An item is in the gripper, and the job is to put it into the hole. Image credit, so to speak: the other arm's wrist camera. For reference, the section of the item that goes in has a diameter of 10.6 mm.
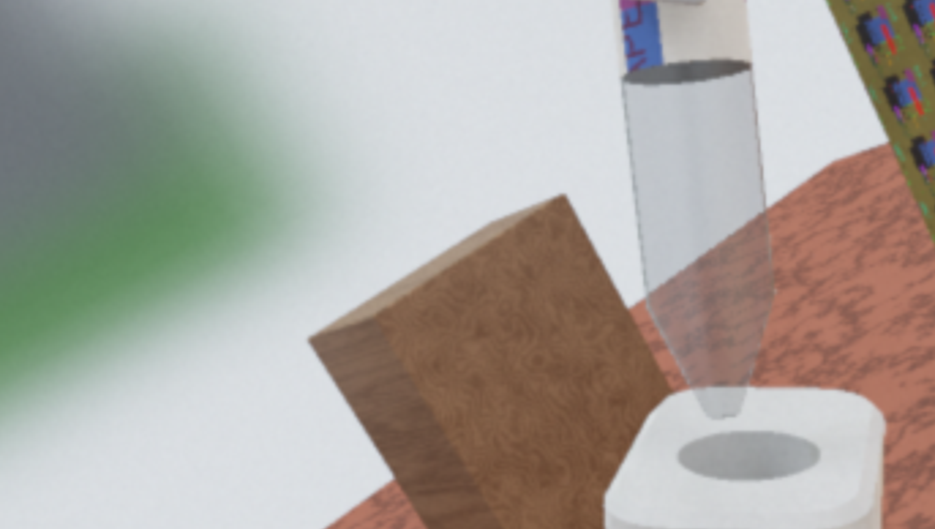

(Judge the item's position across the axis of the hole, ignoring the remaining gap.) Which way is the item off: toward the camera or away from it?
Toward the camera, 1 mm.
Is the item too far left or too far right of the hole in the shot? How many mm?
Left, 2 mm
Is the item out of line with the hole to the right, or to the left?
left
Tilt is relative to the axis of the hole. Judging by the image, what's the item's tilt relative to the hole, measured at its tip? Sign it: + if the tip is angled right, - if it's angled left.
5°
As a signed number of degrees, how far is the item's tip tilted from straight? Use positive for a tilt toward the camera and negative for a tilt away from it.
+16°
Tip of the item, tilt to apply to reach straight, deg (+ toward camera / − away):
-16°
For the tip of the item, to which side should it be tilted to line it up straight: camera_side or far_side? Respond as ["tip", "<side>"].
["tip", "far_side"]
